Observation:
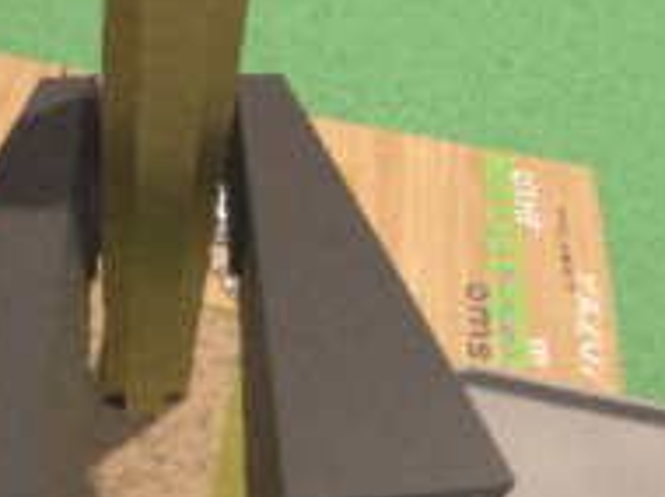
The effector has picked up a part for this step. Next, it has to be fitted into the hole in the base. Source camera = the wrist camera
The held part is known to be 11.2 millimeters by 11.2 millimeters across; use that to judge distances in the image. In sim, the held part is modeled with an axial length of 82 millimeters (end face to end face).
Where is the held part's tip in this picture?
(145, 377)

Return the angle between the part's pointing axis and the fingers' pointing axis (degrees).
89

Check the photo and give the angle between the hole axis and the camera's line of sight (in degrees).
30

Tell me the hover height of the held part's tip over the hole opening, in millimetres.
1.8

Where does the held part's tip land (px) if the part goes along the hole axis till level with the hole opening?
(144, 383)

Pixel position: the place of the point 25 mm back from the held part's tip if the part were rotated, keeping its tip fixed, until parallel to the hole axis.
(160, 271)

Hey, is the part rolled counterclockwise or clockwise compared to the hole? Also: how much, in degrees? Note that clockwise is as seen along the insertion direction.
12 degrees counterclockwise

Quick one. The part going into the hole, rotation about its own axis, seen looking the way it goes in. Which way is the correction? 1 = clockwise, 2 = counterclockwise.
1

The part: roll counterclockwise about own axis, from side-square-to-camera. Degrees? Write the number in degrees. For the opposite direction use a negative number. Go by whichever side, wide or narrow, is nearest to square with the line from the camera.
3

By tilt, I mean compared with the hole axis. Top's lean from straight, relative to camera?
3° toward the camera.

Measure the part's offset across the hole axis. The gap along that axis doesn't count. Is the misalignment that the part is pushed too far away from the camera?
No

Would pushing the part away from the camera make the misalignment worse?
No

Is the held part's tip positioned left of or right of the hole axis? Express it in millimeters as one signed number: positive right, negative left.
0.7

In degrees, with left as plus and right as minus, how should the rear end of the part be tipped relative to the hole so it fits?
-2°

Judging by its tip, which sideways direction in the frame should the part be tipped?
Left

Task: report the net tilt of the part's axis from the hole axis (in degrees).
4
